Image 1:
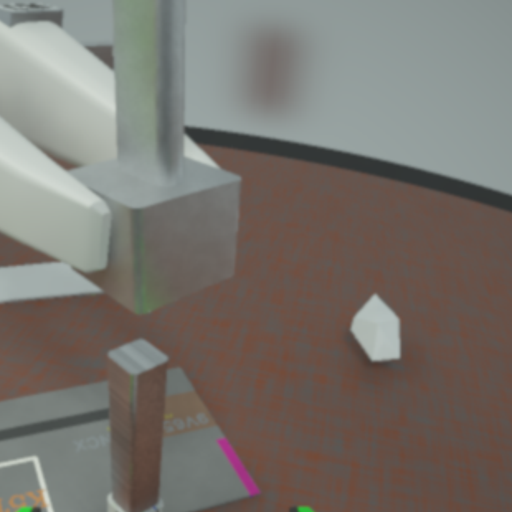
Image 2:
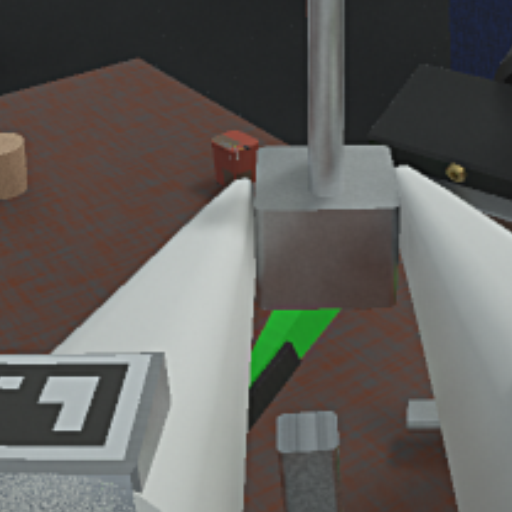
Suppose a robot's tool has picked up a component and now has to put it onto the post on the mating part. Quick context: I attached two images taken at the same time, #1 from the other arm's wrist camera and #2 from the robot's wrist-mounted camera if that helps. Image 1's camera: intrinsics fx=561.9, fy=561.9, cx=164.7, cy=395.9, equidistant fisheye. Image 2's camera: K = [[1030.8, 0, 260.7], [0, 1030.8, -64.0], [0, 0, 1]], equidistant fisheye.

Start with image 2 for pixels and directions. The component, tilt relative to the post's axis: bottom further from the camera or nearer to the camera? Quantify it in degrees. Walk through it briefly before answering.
If it were straight, the component would be seen about 57° from end-on
It's seen about 57° from end-on
Its upper end leans 57 - 57 = 0°
Answer: 0°
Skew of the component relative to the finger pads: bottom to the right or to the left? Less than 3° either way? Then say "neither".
left
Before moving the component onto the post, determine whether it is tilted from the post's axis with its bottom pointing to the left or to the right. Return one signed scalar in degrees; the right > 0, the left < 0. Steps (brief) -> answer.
Bottom at (325, 273)
30 mm back along its center line: (325, 111)
If it were straight, that would be at (313, 111)
The difference has a component of 12.3 px to the right
At about 6.4 px/mm, that's 12.3 / 6.4 = 1.9 mm
Its upper end leans asin(1.9 / 30) = 4° that way, so its bottom points to the left
Answer: -4
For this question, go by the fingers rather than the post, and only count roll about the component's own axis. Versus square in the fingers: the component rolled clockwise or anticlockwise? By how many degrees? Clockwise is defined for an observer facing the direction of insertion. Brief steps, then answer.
Across its bottom, its midline runs from (258, 273) to (391, 271)
Square in the fingers, that would run from (258, 274) to (391, 271)
So it's rolled about 1° clockwise
Answer: clockwise, 1°
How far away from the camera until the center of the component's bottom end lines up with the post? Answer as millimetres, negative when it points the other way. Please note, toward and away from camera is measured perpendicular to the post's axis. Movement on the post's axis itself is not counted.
-9.6
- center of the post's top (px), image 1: (137, 356)
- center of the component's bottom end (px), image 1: (151, 270)
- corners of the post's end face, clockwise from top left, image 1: (105, 353), (142, 338), (170, 359), (133, 376)
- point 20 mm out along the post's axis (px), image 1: (139, 277)
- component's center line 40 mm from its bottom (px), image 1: (147, 48)
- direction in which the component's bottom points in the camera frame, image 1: [0.00, 0.75, 0.67]
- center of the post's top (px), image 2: (307, 431)
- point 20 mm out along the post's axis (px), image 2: (299, 341)
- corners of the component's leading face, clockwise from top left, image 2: (260, 240), (385, 238), (397, 308), (256, 311)
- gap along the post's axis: 27.0 mm
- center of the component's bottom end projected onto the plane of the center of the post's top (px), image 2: (333, 395)
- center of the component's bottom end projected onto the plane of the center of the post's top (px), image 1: (146, 386)
